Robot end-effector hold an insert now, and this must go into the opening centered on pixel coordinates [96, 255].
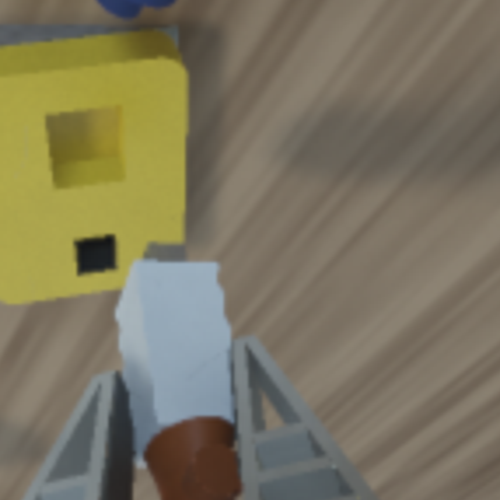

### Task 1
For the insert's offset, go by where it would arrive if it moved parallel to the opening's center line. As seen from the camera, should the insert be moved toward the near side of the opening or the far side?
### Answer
far
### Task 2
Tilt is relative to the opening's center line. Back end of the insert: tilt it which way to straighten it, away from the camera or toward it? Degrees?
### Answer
Toward the camera, 6°
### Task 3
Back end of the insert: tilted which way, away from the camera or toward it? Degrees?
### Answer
Away from the camera, 6°
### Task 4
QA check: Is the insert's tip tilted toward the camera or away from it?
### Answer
The tip is tilted 6° toward the camera.
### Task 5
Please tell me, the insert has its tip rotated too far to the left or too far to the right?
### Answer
Too far to the right.
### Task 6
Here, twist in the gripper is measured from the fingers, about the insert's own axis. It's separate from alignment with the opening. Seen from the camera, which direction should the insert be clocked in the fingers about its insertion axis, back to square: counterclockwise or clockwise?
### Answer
counterclockwise
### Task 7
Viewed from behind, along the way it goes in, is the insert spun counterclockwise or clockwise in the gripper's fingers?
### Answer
clockwise
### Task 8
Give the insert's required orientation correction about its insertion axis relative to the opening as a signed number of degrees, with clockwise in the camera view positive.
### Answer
-12°
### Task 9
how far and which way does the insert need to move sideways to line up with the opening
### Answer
10 mm left
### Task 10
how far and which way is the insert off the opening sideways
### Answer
10 mm right
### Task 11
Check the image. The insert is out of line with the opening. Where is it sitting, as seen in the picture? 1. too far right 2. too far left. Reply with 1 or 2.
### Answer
1
